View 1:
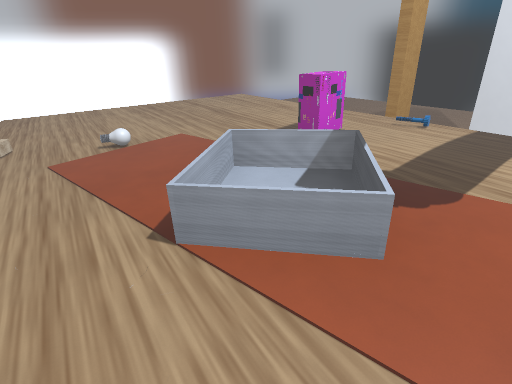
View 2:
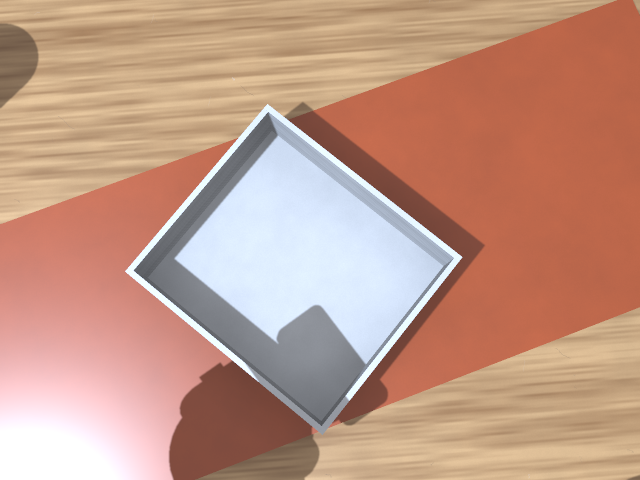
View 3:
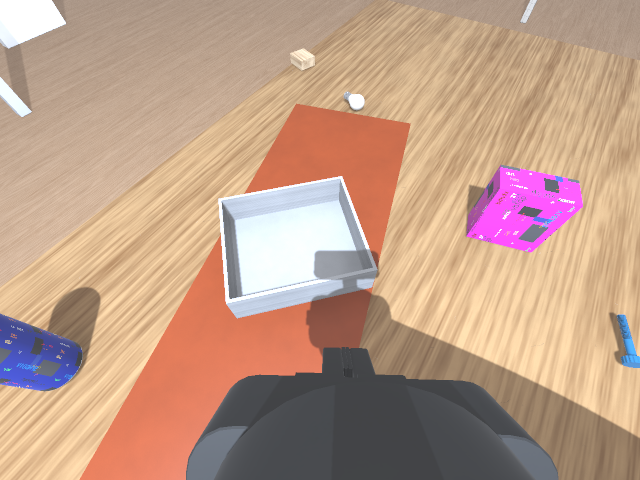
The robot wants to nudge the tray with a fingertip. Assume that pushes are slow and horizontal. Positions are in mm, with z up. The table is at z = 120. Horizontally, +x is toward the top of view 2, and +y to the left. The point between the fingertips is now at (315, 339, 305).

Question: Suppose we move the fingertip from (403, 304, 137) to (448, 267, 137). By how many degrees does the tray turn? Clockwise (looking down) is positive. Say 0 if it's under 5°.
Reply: 11
